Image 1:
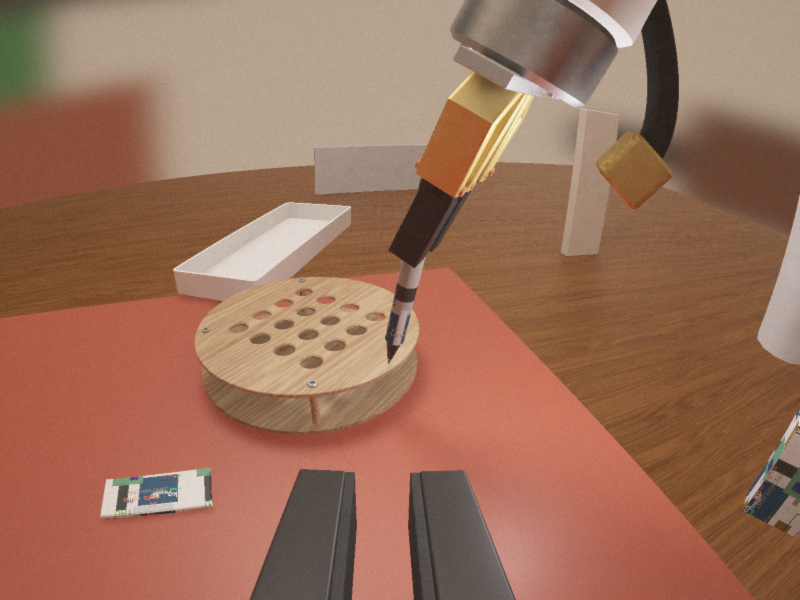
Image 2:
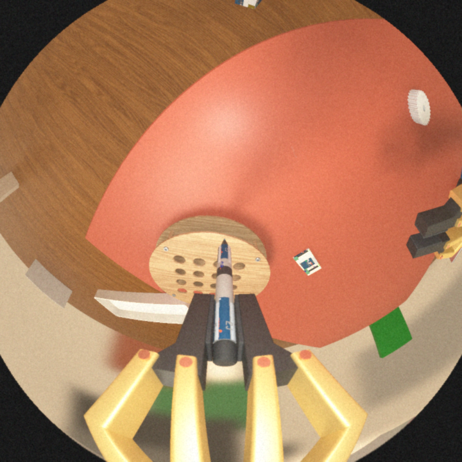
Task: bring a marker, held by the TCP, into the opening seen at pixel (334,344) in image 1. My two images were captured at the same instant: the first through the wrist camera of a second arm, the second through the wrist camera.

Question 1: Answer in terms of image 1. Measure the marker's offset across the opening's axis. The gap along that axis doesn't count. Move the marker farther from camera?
Yes
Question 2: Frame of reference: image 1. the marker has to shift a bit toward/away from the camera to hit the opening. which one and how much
away, 24 mm
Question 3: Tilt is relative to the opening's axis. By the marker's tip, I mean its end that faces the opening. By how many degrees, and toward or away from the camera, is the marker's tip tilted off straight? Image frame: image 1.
5 degrees, away from the camera.
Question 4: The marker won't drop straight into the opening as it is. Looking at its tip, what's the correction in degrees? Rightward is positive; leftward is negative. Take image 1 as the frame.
+9°
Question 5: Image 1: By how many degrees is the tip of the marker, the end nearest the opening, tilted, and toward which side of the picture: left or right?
9° to the left
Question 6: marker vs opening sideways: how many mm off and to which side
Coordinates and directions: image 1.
33 mm, right
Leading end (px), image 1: (388, 363)
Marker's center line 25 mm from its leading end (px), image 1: (396, 329)
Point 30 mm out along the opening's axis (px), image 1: (332, 302)
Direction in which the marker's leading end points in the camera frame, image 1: [-0.20, 0.84, 0.51]
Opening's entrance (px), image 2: (219, 265)
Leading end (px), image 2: (224, 238)
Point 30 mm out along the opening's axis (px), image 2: (218, 287)
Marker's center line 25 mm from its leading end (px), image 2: (224, 254)
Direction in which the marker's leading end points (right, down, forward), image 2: [-0.03, -0.46, 0.89]
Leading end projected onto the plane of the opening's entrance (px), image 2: (224, 238)
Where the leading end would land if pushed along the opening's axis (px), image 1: (388, 365)
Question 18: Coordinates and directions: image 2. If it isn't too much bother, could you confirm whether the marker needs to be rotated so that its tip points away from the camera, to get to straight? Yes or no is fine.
No
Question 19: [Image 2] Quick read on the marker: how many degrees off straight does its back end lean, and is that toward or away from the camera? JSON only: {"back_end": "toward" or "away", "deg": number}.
{"back_end": "toward", "deg": 11}
